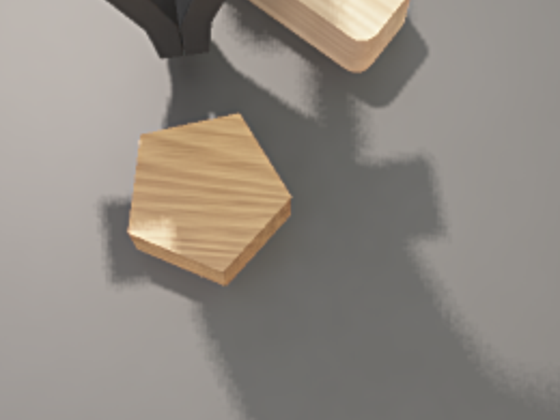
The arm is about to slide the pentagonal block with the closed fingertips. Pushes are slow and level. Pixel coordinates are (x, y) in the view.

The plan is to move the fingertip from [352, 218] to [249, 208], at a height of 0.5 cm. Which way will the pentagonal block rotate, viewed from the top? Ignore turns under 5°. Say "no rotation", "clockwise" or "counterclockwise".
no rotation
